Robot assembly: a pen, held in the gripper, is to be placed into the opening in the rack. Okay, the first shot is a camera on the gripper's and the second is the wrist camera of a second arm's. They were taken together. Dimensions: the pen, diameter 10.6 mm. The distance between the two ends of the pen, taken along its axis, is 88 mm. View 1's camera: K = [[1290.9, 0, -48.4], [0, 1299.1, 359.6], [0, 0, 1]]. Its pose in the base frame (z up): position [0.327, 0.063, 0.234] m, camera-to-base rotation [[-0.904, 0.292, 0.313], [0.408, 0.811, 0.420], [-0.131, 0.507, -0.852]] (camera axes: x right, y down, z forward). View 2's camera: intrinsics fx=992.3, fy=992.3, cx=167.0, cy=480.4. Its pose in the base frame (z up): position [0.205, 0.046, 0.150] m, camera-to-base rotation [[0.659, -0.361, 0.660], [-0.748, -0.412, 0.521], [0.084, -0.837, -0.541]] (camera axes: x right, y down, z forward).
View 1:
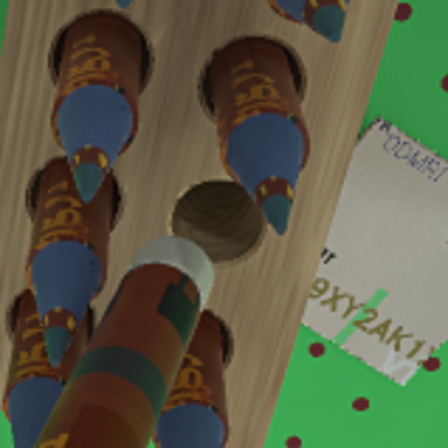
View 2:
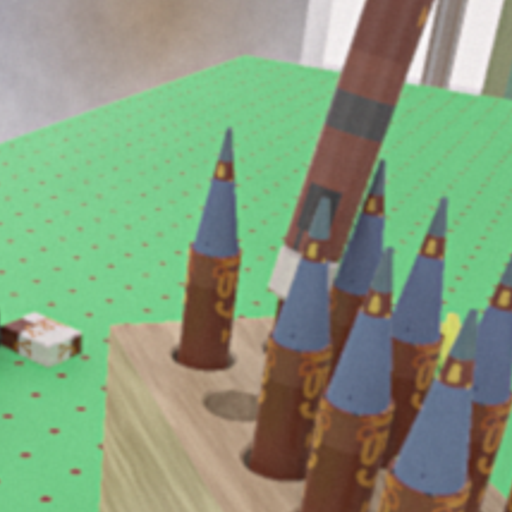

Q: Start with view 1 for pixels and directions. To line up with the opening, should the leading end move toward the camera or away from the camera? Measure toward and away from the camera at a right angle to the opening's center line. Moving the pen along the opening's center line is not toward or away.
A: away
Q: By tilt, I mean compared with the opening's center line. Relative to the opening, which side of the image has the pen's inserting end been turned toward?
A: Right
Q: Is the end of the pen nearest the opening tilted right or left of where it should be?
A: right
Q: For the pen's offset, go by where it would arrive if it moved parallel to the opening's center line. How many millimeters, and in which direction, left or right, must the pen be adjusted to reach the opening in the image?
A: 6.2 mm, right
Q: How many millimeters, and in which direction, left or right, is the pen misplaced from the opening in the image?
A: 6.2 mm, left
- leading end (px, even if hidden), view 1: (173, 270)
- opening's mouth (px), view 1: (217, 224)
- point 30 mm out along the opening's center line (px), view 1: (227, 325)
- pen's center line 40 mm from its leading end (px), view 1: (95, 439)
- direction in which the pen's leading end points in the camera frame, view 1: [0.34, -0.49, 0.80]
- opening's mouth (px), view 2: (238, 403)
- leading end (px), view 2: (295, 298)
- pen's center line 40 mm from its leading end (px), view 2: (376, 67)
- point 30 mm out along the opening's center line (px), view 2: (259, 252)
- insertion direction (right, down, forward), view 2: [-0.08, 0.84, 0.54]
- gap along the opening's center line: 22.1 mm
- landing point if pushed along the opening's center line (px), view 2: (277, 406)
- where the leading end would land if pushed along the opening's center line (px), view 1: (171, 200)
